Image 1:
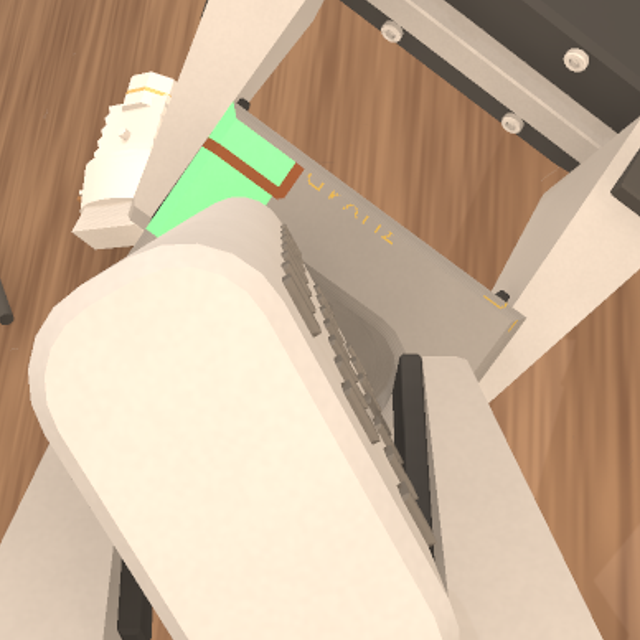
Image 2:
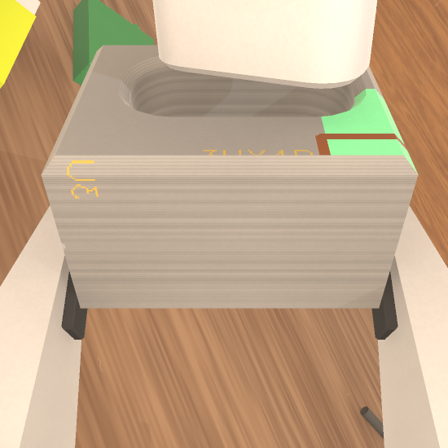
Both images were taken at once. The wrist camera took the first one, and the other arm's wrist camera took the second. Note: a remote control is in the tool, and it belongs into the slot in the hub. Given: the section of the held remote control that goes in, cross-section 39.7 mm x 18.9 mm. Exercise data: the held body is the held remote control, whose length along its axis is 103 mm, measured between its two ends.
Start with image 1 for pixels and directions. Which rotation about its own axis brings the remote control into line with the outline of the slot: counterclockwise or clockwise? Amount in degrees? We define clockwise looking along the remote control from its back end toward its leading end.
25° counterclockwise
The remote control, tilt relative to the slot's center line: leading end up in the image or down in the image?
Up
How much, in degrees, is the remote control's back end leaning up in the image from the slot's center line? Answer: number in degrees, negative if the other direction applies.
-6
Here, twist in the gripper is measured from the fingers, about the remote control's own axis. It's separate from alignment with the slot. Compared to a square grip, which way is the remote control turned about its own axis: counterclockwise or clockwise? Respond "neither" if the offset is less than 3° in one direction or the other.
Counterclockwise
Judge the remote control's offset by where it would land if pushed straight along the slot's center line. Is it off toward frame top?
Yes
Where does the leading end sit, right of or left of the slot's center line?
Left
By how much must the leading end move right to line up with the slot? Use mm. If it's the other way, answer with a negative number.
1
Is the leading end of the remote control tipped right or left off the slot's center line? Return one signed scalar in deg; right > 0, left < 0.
2
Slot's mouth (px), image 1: (272, 341)
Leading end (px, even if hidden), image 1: (266, 317)
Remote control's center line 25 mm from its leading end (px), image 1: (264, 342)
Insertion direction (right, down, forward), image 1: [-0.02, -0.15, 0.99]
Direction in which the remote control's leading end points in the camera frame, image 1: [0.02, -0.26, 0.97]
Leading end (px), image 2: (260, 65)
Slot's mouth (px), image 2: (242, 81)
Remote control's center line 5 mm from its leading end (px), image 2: (260, 38)
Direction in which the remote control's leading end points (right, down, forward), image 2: [0.03, 0.81, 0.59]
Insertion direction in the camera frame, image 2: [0.00, 0.74, 0.67]
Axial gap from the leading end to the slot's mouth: 5 mm
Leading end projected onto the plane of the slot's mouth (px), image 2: (259, 88)
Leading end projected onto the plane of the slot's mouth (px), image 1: (265, 316)
